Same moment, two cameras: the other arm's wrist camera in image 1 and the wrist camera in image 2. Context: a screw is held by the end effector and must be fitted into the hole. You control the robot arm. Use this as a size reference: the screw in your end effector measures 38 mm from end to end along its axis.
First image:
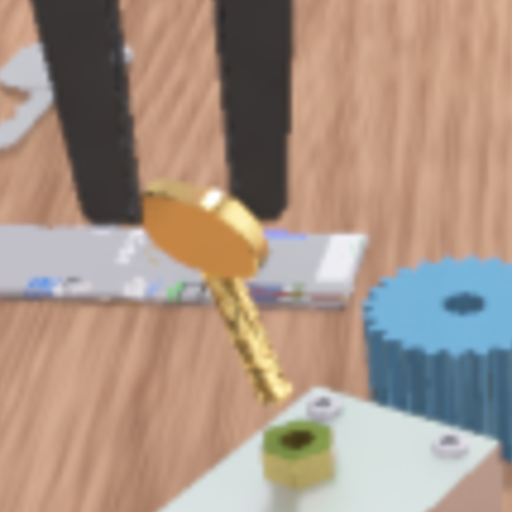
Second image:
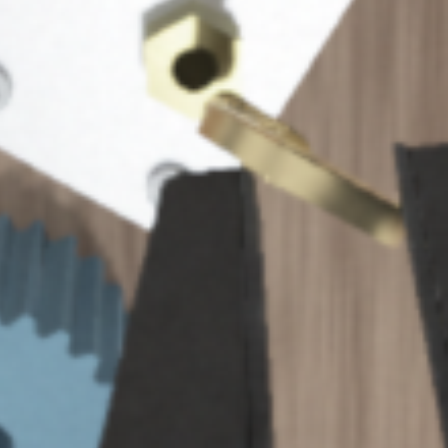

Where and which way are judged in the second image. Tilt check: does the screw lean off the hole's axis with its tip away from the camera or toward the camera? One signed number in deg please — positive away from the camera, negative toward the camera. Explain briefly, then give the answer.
Tip at (225, 113)
30 mm back along its center line: (299, 169)
If it were straight, that would be at (241, 264)
The difference has a component of 81.6 px toward the camera
At about 11.17 px/mm, that's 81.6 / 11.17 = 7.3 mm
Its tail end leans asin(7.3 / 30) = 14° that way, so its tip points away from the camera
Final answer: 14
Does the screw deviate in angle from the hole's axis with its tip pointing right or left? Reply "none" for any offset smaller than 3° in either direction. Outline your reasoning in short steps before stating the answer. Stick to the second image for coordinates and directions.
Tip at (225, 113)
30 mm back along its center line: (299, 169)
If it were straight, that would be at (241, 264)
The difference has a component of 66.6 px right
At about 12.03 px/mm, that's 66.6 / 12.03 = 5.5 mm
Its tail end leans asin(5.5 / 30) = 11° that way, so its tip points left
Final answer: left
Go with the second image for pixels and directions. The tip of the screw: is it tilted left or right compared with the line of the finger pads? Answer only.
left
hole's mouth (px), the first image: (297, 439)
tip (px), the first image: (273, 393)
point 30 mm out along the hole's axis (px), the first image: (273, 253)
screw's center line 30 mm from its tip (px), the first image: (205, 238)
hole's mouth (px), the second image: (194, 69)
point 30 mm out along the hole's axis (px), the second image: (204, 206)
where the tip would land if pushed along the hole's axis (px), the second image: (222, 86)
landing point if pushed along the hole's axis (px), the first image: (278, 433)
